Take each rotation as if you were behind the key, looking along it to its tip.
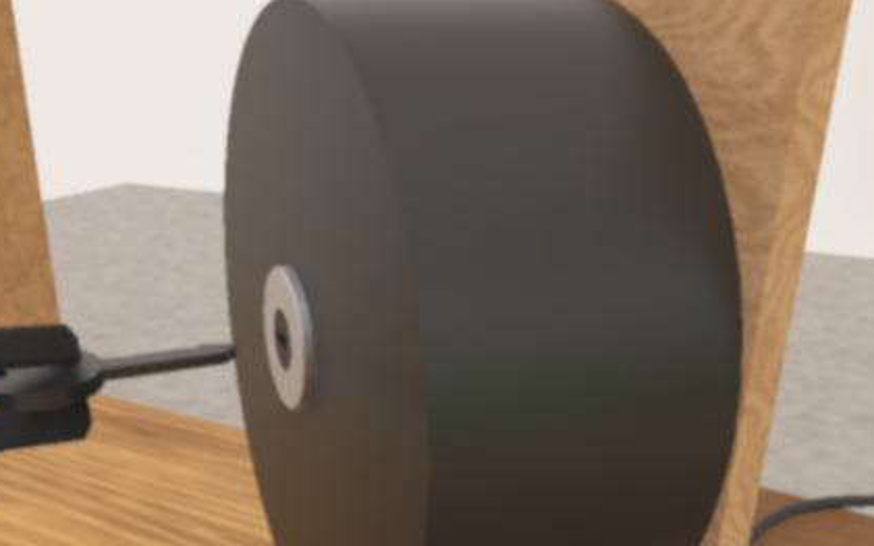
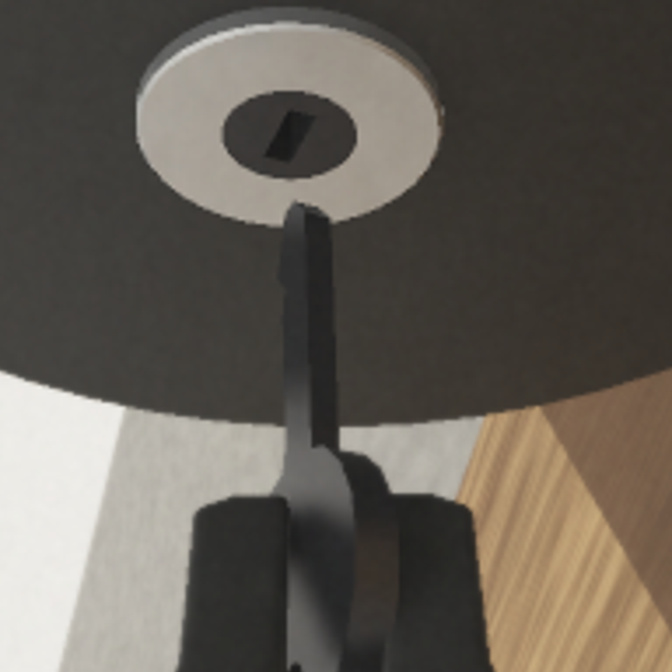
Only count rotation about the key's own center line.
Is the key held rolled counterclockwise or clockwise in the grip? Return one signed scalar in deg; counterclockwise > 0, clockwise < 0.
-24
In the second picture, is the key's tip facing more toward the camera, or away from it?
Away
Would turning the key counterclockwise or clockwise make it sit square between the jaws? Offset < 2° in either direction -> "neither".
Counterclockwise
